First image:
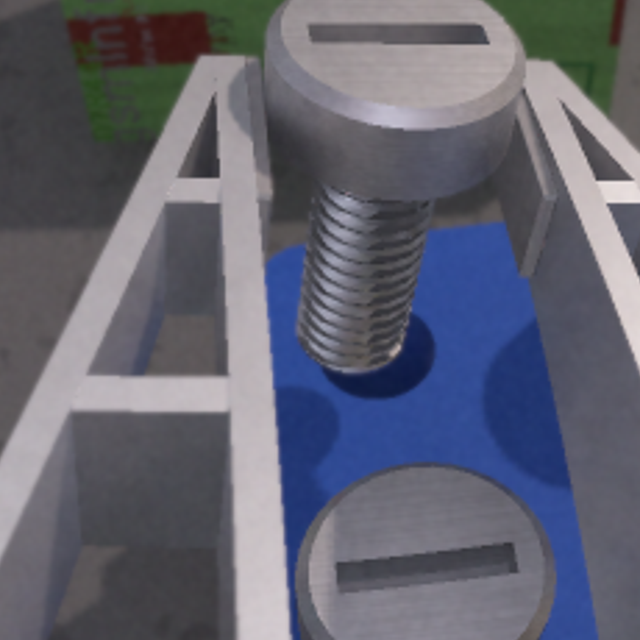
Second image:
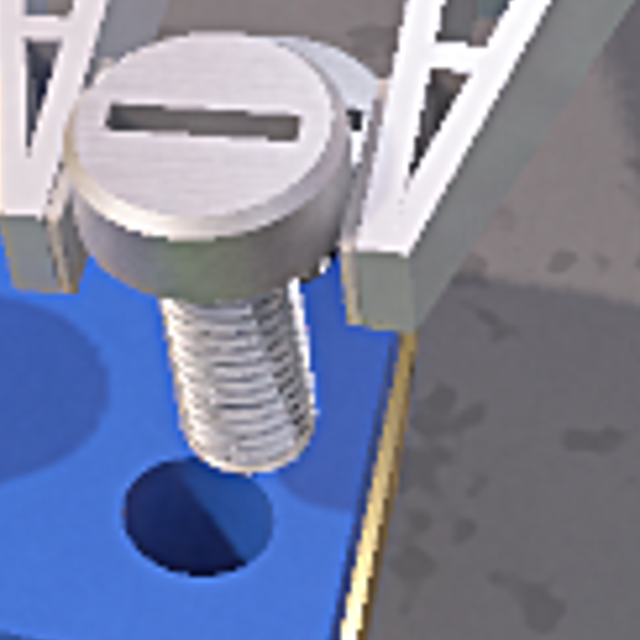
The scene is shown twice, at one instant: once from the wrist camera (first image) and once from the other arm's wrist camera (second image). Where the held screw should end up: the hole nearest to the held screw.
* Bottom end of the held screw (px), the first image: (349, 334)
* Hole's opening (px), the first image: (376, 349)
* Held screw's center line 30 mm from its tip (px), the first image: (395, 59)
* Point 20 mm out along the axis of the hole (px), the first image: (377, 209)
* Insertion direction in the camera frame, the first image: [0.16, 0.71, 0.68]
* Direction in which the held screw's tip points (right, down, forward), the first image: [0.02, 0.77, 0.64]
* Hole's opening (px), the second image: (197, 515)
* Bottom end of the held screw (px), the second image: (249, 424)
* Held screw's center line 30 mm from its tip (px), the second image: (205, 146)
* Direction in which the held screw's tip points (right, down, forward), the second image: [0.22, 0.71, 0.66]
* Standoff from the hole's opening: 7.6 mm
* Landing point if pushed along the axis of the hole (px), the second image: (244, 490)
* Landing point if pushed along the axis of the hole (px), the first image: (350, 381)
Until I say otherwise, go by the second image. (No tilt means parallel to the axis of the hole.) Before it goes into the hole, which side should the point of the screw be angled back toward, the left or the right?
It should be angled back toward the left.
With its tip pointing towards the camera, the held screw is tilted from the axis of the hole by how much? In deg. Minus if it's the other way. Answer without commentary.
-3
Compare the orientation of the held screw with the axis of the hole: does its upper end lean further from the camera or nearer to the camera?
Nearer
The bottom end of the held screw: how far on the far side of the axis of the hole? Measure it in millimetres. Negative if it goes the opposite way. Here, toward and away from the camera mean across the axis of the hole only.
2.9
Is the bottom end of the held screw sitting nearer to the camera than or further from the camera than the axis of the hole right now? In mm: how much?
Further, 2.9 mm
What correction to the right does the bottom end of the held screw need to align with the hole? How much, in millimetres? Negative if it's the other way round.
-3.3
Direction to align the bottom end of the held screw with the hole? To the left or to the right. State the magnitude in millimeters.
Left, 3.3 mm
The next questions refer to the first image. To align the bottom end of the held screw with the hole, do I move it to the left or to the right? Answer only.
Right
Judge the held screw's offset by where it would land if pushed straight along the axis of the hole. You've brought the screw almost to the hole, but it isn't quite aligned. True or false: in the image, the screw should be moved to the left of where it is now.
False
